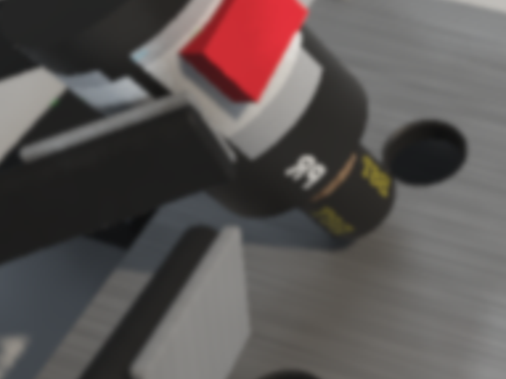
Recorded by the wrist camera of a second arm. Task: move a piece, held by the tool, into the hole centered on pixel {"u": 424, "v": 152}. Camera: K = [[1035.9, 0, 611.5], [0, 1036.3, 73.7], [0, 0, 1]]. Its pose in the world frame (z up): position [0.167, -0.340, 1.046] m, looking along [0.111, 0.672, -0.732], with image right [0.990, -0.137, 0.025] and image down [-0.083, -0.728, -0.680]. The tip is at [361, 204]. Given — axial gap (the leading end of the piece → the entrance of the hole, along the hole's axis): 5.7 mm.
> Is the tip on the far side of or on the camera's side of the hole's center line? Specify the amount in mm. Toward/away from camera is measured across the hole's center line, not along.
Camera's side, 14.2 mm
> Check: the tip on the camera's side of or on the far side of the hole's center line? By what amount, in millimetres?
Camera's side, 14.2 mm
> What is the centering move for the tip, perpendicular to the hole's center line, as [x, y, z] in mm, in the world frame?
[12.0, 16.5, 0.0]
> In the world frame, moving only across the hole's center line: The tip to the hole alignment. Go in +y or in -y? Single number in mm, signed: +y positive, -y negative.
16.5
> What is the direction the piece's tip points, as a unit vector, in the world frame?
[0.40, 0.01, -0.92]
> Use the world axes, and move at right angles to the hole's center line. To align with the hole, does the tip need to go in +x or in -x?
+x
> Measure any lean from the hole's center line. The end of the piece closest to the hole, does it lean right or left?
It leans right.
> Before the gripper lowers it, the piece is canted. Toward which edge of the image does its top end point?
Left
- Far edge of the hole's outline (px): [417, 123]
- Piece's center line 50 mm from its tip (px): [193, 52]
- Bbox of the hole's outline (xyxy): [384, 122, 464, 183]
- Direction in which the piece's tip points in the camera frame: [0.37, 0.58, 0.72]
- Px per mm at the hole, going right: 4.8
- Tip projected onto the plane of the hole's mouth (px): [365, 221]
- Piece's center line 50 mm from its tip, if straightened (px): [314, 22]
